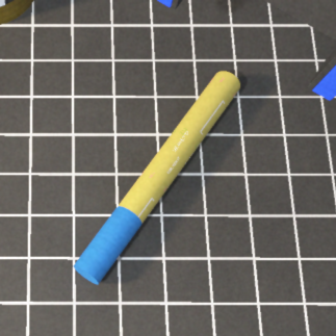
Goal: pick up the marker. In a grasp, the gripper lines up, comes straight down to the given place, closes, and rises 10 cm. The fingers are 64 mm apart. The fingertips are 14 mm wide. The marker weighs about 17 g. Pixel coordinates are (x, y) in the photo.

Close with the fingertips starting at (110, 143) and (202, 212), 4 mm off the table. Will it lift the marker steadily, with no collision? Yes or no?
Yes
